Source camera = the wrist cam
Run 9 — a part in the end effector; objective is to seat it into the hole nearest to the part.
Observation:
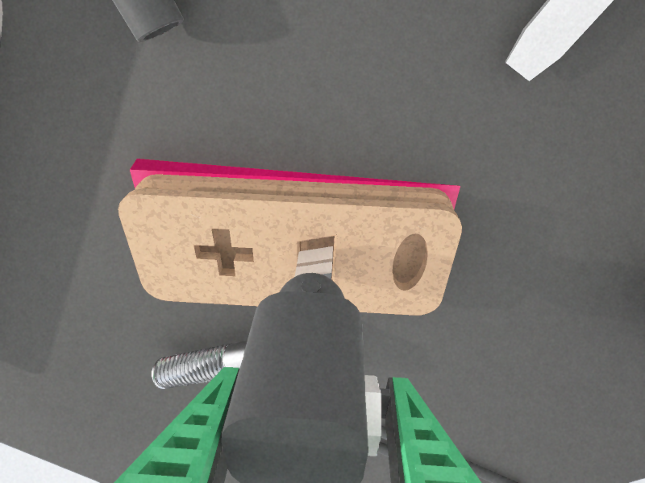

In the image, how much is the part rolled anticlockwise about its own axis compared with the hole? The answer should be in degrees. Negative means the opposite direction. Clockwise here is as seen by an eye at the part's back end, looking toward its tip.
0

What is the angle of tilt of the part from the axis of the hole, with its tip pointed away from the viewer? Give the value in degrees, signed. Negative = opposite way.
0
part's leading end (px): x=315, y=265
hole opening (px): x=316, y=258
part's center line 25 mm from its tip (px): x=309, y=321
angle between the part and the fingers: 0 degrees
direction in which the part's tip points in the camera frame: [0.05, -0.57, 0.82]
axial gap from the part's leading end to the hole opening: 4.0 mm
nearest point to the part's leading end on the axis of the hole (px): x=315, y=265
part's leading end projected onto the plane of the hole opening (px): x=316, y=258
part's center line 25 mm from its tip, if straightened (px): x=309, y=321
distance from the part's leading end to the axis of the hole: 0.0 mm
